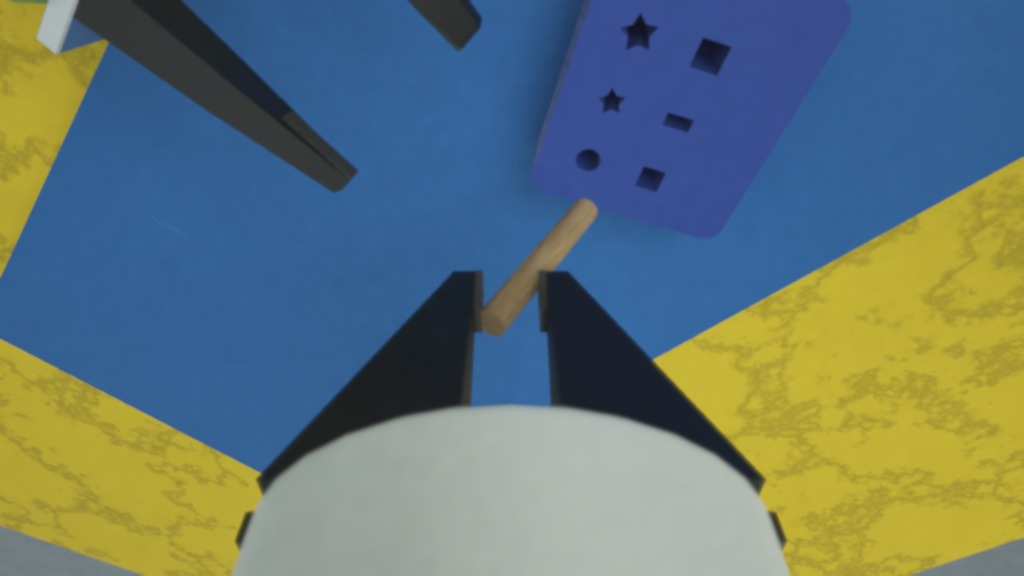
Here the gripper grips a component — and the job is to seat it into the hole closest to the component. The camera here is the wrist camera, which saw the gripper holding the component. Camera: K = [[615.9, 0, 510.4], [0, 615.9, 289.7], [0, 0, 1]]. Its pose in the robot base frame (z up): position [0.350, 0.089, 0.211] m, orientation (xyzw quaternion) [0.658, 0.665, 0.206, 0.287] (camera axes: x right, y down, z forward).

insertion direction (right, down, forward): [0.11, -0.65, 0.75]
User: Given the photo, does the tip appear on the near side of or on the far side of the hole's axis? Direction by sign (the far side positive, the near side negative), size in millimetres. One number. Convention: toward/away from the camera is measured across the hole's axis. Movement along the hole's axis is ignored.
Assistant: 0
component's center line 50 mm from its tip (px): x=502, y=309
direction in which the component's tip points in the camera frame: [0.48, -0.56, 0.67]
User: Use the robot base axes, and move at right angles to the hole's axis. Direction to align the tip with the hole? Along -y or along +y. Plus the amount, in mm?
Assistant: 0 mm
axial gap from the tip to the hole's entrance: 30 mm
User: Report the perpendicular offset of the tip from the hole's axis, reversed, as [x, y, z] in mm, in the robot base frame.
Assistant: [0.0, 0.3, 0.0]
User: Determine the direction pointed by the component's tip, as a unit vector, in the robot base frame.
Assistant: [0.03, 0.38, -0.93]
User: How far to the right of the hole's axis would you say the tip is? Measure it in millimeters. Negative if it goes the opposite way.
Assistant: 0
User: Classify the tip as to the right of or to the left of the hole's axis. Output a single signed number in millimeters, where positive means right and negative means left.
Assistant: 0
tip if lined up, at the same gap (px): x=586, y=210
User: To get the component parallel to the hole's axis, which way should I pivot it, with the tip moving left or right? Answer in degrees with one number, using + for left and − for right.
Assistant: 22
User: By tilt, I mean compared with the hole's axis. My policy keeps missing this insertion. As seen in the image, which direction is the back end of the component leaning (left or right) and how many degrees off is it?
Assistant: Left, 22 degrees
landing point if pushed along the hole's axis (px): x=587, y=160
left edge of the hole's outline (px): x=575, y=160
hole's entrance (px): x=588, y=160
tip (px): x=585, y=210
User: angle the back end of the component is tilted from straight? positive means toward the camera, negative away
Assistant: +2°
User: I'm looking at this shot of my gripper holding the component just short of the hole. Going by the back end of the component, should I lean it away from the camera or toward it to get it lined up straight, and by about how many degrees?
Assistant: Away from the camera, 2°
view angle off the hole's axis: 29°
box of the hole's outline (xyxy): [575, 149, 600, 171]
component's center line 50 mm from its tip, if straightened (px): x=580, y=328
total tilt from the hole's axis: 22°
